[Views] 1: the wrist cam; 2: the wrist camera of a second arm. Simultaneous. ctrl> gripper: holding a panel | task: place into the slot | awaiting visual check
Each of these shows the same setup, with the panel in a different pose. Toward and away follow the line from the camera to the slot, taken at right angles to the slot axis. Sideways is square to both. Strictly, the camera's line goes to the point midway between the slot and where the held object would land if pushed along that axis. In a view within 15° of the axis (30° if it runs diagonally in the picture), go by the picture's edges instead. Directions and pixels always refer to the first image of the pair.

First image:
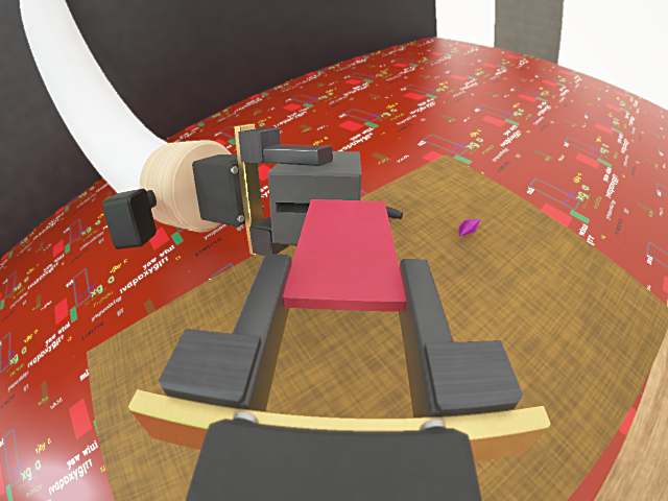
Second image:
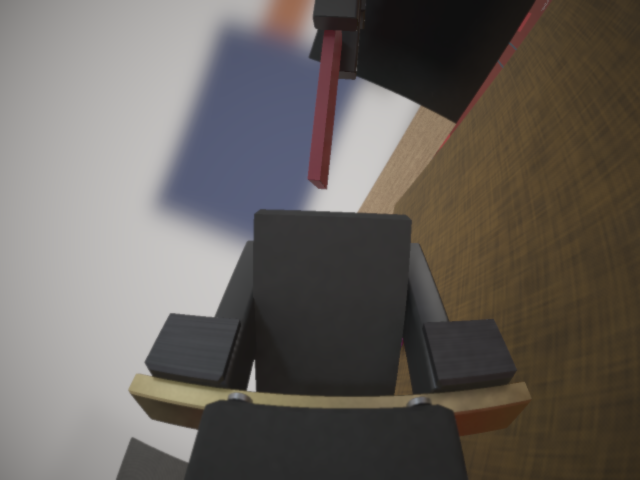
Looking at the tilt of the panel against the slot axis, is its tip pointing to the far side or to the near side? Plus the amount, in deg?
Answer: Near side, 3 degrees
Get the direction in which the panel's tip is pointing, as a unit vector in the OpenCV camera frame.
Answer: [0.05, -0.51, 0.86]

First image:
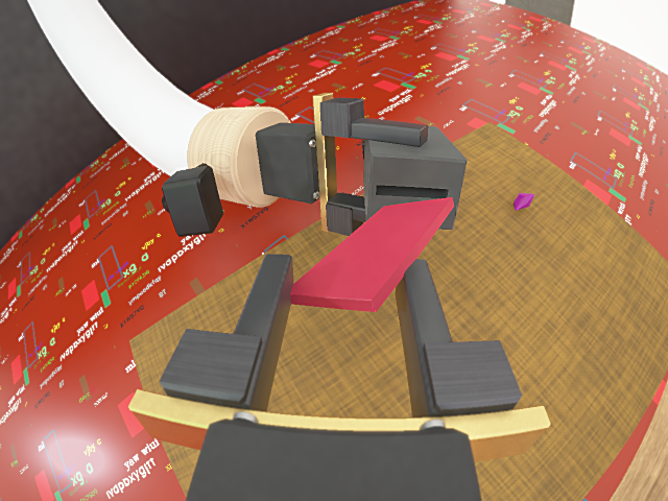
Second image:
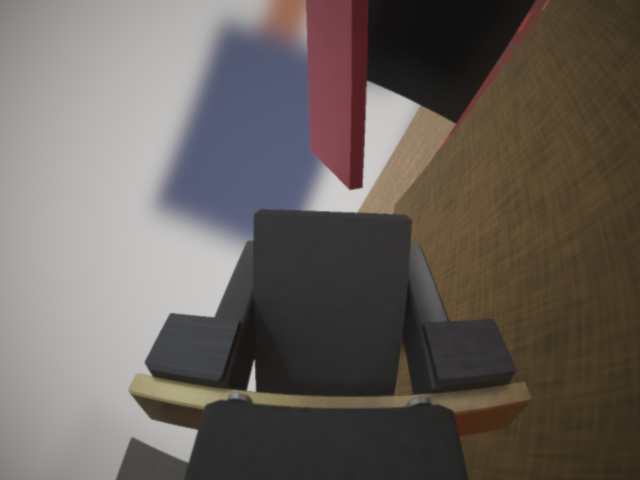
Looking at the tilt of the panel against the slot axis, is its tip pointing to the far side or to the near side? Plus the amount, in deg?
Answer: Far side, 14 degrees
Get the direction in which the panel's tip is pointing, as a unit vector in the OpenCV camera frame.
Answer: [0.55, -0.48, 0.68]

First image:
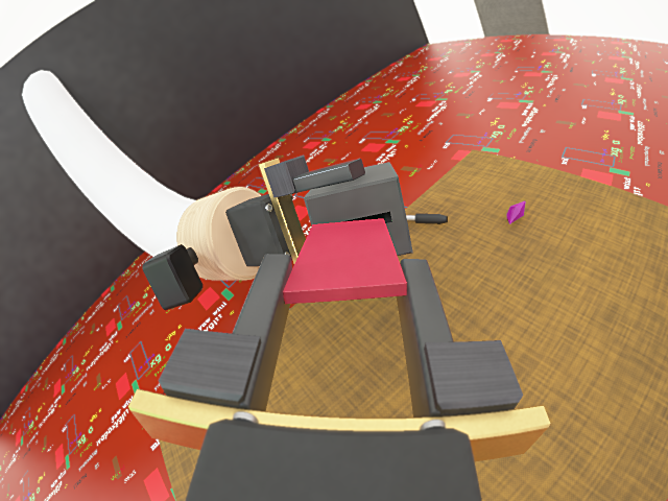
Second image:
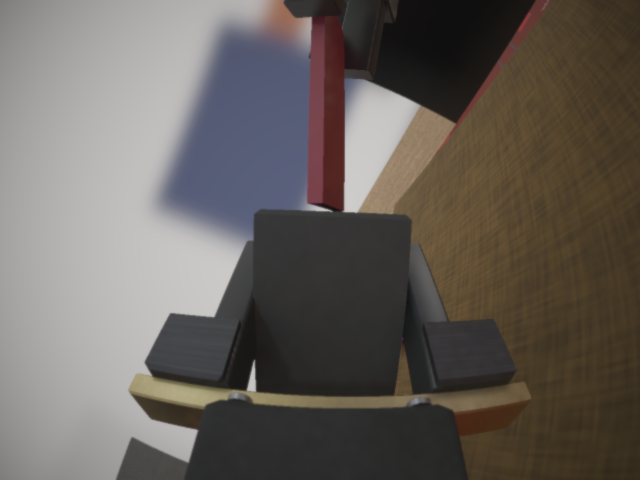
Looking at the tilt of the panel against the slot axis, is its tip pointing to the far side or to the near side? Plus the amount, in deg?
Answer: Far side, 3 degrees
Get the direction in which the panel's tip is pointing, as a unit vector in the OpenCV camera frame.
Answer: [0.06, -0.33, 0.94]

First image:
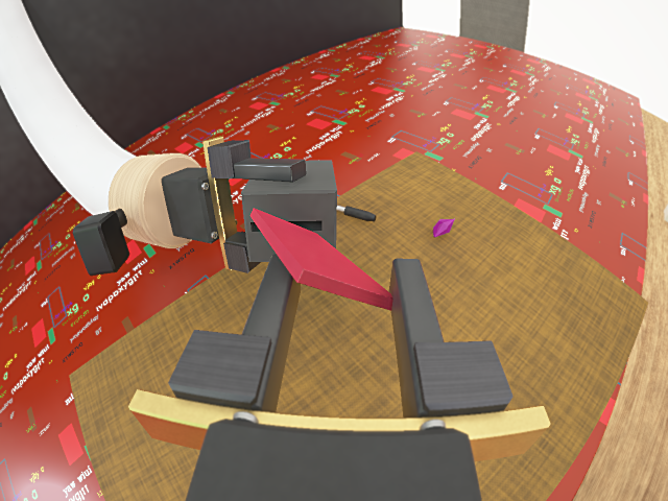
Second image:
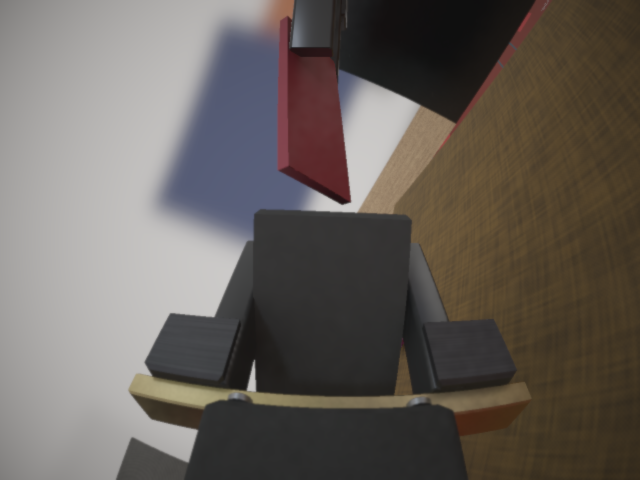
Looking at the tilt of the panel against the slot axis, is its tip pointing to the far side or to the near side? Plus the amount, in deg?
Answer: Far side, 13 degrees
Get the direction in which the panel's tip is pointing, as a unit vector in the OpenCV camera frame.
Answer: [-0.40, -0.33, 0.86]

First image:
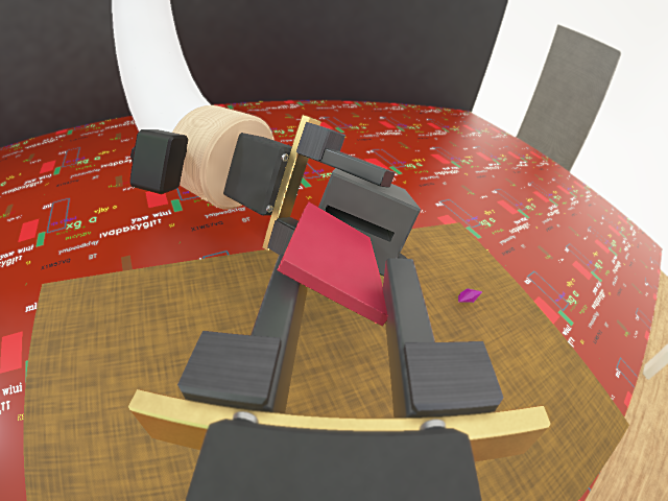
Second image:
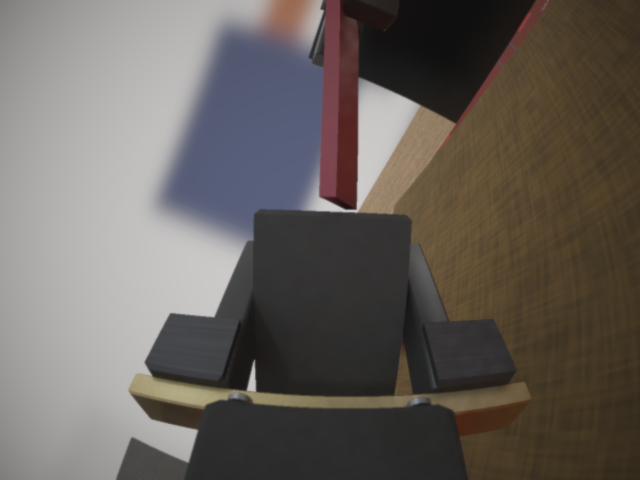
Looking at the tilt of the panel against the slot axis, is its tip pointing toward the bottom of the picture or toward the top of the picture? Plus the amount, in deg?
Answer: Up, 1 degree
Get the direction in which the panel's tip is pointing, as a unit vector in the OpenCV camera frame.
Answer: [0.02, -0.35, 0.94]
